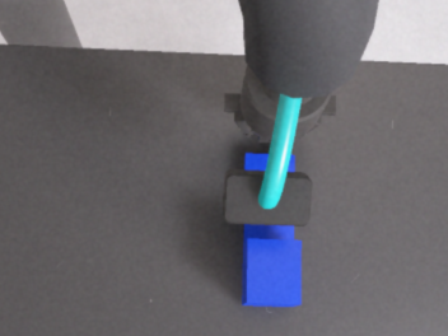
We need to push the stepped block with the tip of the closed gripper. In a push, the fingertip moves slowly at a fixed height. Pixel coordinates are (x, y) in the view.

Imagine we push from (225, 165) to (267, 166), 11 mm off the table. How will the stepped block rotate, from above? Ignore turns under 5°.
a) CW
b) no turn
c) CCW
a
